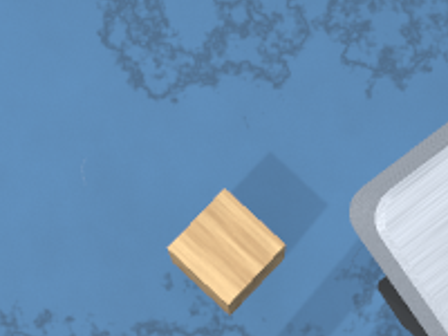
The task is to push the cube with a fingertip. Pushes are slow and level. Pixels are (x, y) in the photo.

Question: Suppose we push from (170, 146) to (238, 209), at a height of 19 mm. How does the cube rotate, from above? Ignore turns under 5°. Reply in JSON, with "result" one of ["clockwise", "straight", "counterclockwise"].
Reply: {"result": "clockwise"}
